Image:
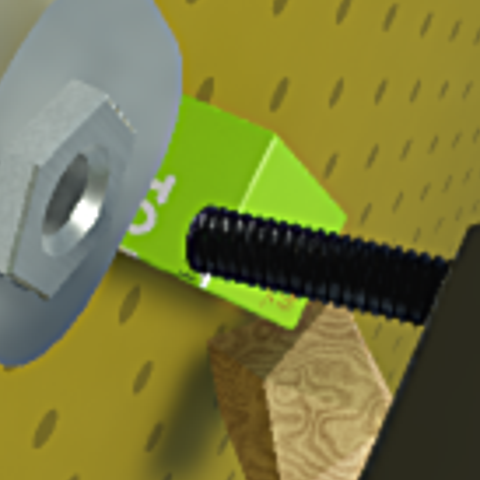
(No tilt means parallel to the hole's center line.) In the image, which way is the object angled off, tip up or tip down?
Tip down
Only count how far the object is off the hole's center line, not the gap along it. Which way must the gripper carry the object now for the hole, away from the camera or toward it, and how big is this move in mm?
Toward the camera, 3 mm.
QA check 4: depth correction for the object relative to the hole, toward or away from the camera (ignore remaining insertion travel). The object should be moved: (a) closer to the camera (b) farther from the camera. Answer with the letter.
a
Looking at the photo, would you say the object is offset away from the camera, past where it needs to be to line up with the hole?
Yes
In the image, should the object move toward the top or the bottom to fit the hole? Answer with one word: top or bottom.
bottom
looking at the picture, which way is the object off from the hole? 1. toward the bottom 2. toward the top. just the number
2
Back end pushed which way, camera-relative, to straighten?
Away from the camera.
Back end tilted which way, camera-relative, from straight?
Toward the camera.
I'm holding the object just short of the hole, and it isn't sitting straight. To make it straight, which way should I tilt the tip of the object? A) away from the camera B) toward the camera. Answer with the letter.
B
